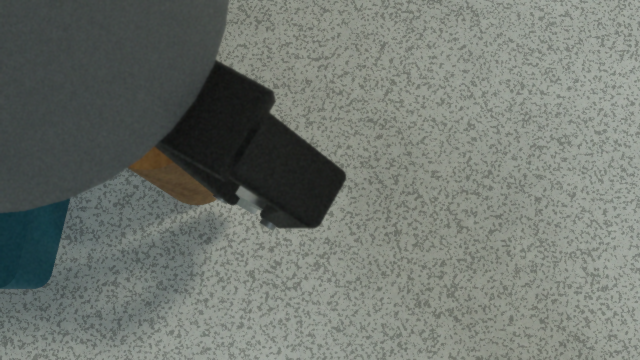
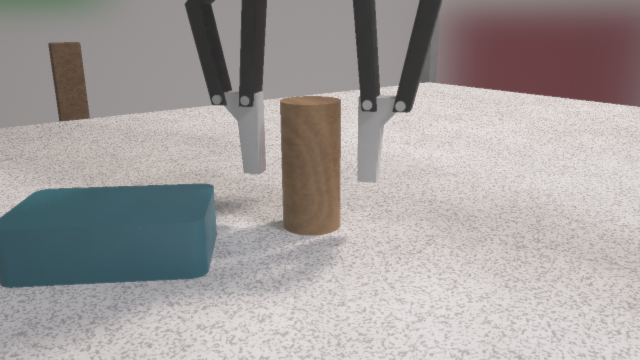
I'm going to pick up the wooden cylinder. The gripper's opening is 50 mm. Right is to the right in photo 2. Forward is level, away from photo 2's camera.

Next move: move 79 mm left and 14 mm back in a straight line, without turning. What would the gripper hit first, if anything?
The wooden cylinder
